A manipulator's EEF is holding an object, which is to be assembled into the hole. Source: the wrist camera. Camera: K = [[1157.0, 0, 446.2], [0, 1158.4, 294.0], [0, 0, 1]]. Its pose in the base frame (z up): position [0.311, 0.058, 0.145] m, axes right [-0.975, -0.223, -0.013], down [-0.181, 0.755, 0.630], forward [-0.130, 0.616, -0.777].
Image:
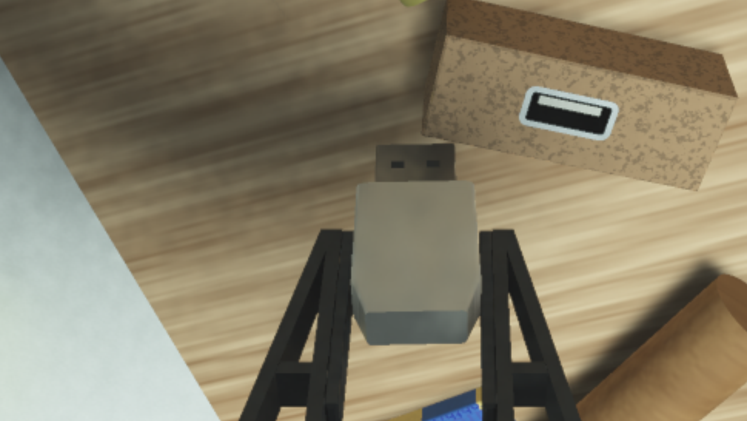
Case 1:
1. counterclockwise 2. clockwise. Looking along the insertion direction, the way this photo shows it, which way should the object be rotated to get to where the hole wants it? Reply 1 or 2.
2
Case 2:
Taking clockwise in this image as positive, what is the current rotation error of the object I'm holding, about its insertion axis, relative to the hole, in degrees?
-13°
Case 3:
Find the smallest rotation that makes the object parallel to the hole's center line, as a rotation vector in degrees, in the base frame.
[1, 2, 0]
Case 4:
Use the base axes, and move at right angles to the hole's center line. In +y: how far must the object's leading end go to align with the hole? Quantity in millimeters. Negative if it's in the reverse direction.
-12.3
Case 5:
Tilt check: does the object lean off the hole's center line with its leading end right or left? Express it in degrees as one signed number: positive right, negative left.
-2
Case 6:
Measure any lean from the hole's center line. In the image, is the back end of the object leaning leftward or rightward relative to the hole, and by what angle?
Rightward, 2°
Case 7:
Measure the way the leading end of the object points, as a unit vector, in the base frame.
[0.04, -0.01, -1.00]
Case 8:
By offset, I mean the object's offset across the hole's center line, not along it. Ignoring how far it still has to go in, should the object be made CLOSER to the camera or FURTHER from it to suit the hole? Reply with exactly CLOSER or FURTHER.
CLOSER
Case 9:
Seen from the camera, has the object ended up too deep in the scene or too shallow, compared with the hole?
Too deep
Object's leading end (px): (415, 155)
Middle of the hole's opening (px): (568, 113)
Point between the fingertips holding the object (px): (417, 244)
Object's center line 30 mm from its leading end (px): (416, 279)
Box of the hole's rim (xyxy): [524, 91, 613, 135]
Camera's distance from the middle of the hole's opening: 17.7 cm
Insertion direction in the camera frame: [0.01, -0.63, 0.78]
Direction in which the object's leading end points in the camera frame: [-0.02, -0.65, 0.76]
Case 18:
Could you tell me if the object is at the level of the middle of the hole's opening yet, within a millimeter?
Yes
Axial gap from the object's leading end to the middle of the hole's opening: 0.4 mm
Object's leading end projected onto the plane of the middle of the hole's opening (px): (415, 154)
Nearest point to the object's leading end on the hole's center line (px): (568, 115)
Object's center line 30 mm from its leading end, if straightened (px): (408, 275)
